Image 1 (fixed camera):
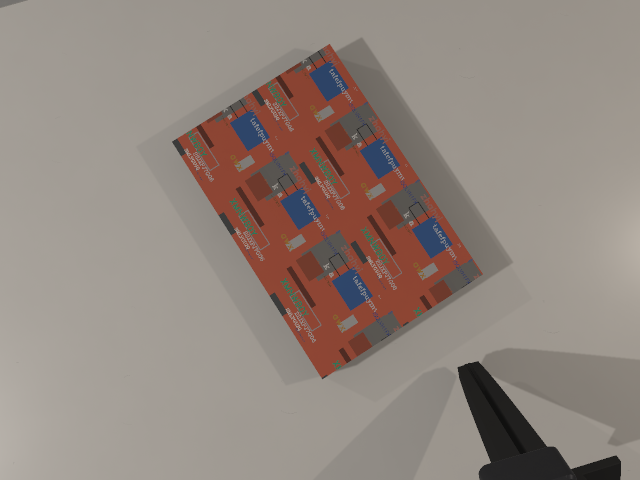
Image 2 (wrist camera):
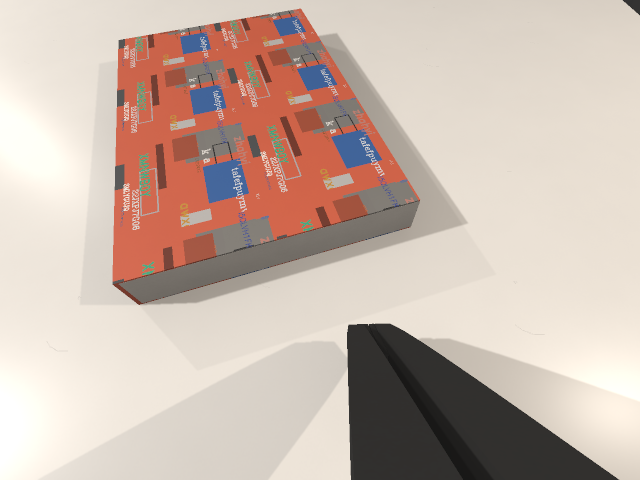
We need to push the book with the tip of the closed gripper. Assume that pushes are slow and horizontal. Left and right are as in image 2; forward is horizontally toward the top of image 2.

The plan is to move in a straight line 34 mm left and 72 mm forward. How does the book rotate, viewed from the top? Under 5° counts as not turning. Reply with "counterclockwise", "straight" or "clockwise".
straight
